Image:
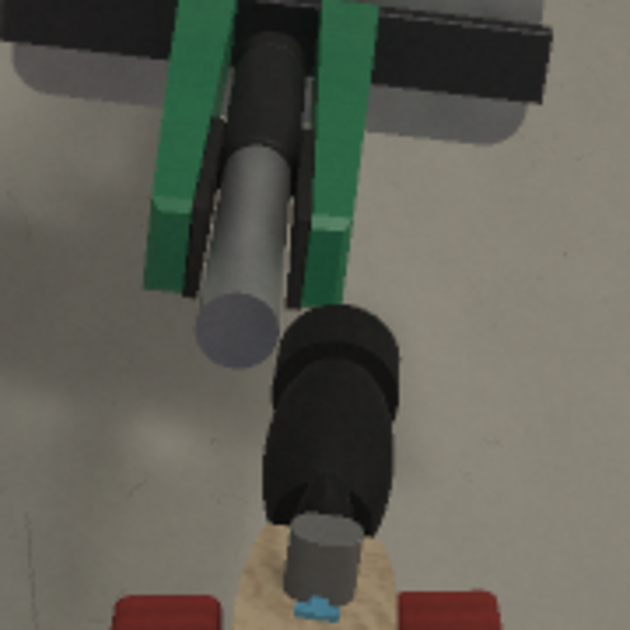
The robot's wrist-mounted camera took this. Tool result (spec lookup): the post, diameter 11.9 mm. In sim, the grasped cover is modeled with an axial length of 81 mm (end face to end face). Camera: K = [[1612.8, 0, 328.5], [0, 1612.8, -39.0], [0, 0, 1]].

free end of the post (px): (237, 331)
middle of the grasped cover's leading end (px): (338, 358)
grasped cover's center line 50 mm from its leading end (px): (314, 602)
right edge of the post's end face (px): (279, 334)
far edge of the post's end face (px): (234, 368)
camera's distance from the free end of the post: 23.4 cm
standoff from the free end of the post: 11.6 mm
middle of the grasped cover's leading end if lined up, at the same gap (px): (231, 373)
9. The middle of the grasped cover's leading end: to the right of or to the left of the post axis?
right
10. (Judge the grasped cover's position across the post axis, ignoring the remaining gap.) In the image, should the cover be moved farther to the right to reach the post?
No
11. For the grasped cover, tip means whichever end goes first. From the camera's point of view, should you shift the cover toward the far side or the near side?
The far side
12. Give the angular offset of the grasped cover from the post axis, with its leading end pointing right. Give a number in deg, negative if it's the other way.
3
